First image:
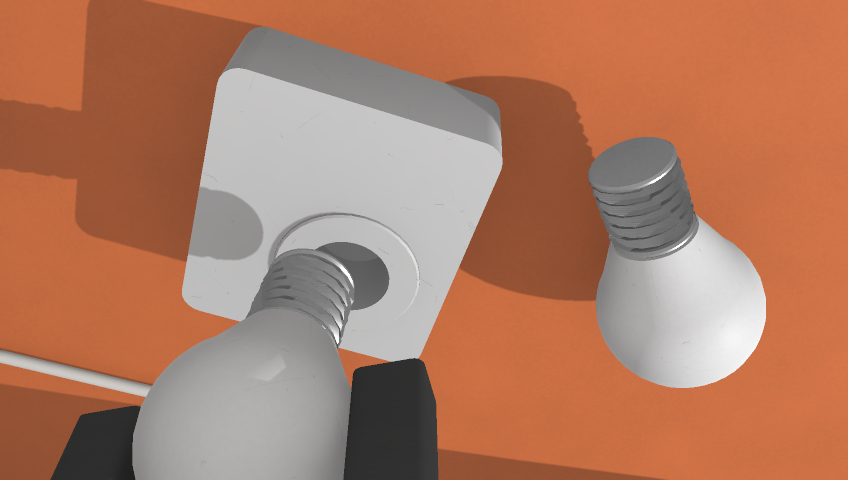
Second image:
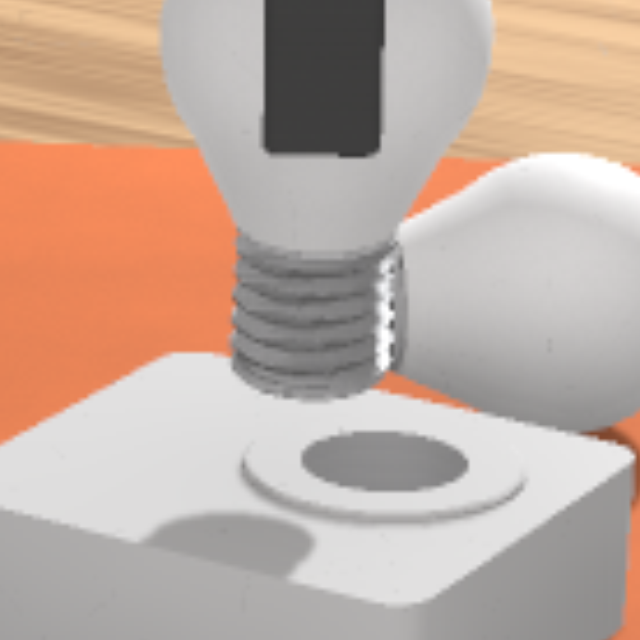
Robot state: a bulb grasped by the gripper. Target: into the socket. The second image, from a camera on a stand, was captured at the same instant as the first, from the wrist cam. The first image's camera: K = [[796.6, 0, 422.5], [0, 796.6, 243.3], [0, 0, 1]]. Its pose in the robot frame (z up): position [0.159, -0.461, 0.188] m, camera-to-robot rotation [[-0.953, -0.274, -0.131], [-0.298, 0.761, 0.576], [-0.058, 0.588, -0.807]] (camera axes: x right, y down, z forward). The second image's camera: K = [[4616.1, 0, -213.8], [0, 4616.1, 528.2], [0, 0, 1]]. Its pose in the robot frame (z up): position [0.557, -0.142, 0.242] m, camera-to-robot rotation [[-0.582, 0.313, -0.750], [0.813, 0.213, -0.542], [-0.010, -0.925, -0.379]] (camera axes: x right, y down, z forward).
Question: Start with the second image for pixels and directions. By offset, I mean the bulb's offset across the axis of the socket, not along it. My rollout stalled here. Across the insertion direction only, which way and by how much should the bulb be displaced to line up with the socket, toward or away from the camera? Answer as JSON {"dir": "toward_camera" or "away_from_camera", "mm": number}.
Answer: {"dir": "away_from_camera", "mm": 2.8}
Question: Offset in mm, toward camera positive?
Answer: 2.8 mm
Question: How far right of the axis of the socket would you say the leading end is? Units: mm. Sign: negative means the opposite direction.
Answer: -8.3
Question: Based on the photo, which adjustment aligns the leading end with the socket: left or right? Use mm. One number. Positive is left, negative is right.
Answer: -8.3
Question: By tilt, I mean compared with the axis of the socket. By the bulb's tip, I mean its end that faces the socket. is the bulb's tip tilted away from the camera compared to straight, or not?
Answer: yes
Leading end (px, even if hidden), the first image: (312,281)
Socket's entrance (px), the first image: (345,277)
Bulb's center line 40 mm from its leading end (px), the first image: (245,457)
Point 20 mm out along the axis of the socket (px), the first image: (330,345)
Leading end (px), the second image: (308,369)
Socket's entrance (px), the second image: (384,461)
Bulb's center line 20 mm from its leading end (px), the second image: (317,192)
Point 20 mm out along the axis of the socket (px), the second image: (391,282)
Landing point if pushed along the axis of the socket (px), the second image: (305,467)
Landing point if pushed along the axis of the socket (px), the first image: (321,246)
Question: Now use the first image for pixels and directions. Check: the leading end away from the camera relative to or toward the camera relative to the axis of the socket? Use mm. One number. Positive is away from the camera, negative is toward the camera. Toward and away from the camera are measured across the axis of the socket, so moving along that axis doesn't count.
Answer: -6.3
